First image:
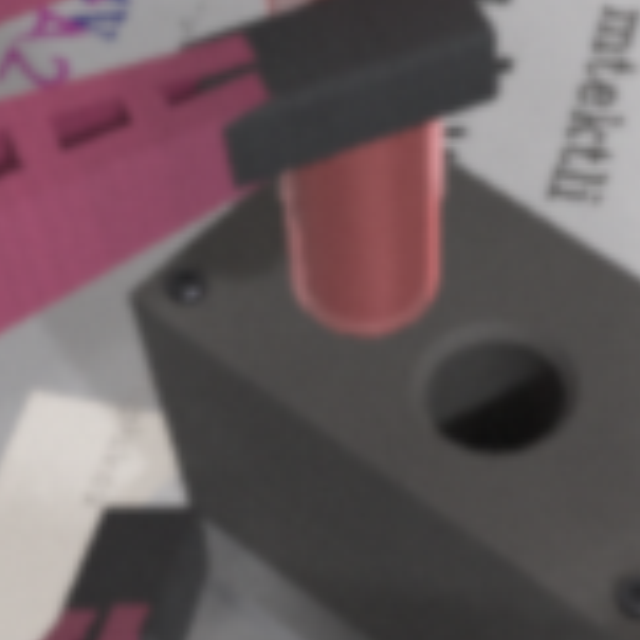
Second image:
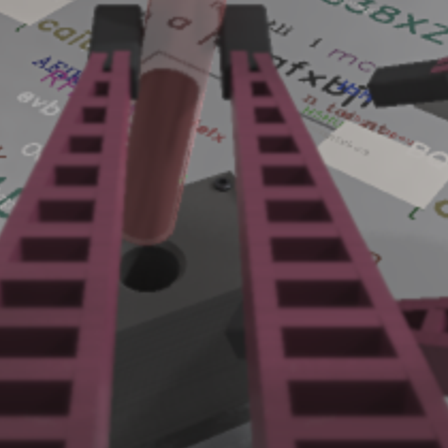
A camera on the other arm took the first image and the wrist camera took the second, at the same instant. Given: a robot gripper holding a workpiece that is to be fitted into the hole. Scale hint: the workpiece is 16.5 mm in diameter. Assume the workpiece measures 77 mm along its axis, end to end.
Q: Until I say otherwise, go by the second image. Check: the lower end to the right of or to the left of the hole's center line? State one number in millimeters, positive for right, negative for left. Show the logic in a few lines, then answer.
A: Lower end at (141, 223), hole at (148, 263)
Gap along the axis ≈ 28.8 mm
Pushed straight in, it lands at (143, 304)
Its miss has a component of 5.7 px left
Scale that way ≈ 3.67 px/mm
Offset = 5.7 / 3.67 = 1.6 mm
=> -1.6
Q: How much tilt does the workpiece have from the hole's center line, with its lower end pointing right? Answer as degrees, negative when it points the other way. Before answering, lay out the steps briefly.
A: Lower end at (141, 223)
50 mm back along its center line: (174, 60)
If it were straight, that would be at (136, 58)
The difference has a component of 38.3 px right
At about 4.46 px/mm, that's 38.3 / 4.46 = 8.6 mm
Its tail end leans asin(8.6 / 50) = 10° that way, so its lower end points left
=> -10
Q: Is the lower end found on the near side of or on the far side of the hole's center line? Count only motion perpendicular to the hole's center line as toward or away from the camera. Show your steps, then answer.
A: The second image: lower end at (141, 223), hole at (148, 263)
The first image: lower end at (365, 276), hole at (494, 387)
Let g be the gap along the axis, d the offset away from the second image's camera, and s the offset to the right in the second image
s ≈ -1.6 mm
In the second image it looks 9.8 mm out along the axis: 0.7 g + 0.71 d = 9.8
In the first image it looks -13.9 mm across the axis (right is positive): 0.91 d + 0.42 s = -13.9
Solving: g = 28.7 mm, d = -14.5 mm
=> near side
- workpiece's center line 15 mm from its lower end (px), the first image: (362, 204)
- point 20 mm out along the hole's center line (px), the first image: (488, 286)
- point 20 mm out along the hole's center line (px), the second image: (146, 210)
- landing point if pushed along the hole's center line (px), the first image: (385, 423)
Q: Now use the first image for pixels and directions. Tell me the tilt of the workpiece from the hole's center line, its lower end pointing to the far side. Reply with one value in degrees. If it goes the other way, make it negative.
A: +9
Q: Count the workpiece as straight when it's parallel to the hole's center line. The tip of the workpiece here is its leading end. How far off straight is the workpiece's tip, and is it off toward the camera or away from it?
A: 9°, away from the camera
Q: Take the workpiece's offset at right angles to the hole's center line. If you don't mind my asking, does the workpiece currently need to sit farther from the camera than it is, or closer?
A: farther
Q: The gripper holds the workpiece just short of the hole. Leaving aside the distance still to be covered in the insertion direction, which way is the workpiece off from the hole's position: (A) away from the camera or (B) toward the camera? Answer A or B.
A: B
